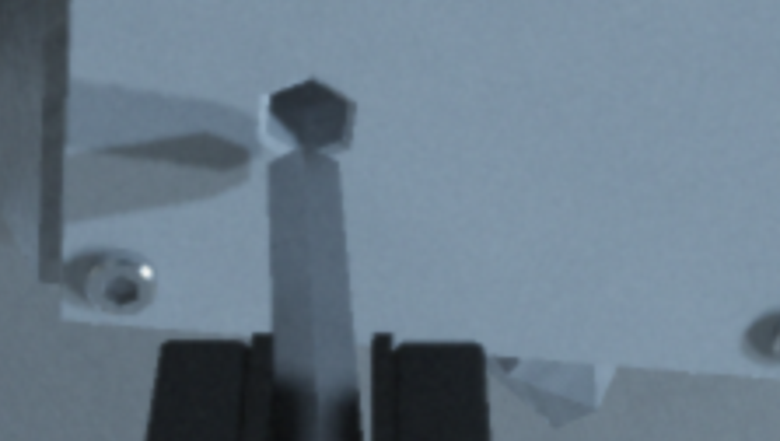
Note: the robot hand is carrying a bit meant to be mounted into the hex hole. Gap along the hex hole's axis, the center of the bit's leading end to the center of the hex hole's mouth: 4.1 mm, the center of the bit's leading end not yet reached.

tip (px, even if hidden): (303, 177)
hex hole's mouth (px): (306, 121)
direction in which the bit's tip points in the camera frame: [-0.07, -0.56, 0.83]
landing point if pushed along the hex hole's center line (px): (303, 149)
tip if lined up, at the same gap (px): (306, 148)

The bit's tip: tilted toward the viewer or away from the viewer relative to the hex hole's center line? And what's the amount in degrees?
0 deg

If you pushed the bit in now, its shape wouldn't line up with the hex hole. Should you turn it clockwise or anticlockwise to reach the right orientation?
Turn it clockwise.

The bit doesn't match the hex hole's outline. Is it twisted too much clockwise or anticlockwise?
anticlockwise

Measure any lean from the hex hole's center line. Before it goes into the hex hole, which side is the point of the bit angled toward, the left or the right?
It's angled toward the left.

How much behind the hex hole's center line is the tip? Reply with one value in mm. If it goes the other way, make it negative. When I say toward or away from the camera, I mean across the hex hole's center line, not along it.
2.7

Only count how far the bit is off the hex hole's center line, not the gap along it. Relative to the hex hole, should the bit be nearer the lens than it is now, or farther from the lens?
Nearer
